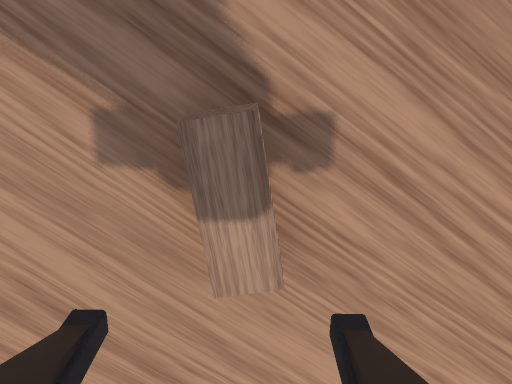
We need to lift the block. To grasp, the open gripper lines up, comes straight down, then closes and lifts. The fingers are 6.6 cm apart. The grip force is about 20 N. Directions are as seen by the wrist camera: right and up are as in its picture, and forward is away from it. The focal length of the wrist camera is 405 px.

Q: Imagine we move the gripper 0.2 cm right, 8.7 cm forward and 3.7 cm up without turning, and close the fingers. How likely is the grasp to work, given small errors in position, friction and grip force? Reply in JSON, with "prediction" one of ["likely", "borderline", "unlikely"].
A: {"prediction": "likely"}

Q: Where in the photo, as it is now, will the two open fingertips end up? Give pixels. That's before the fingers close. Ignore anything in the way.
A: (173, 193) and (302, 195)

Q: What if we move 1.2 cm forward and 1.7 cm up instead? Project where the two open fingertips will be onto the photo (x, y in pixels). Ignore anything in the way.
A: (121, 258) and (323, 261)

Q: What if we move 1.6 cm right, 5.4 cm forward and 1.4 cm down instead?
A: (190, 314) and (343, 316)
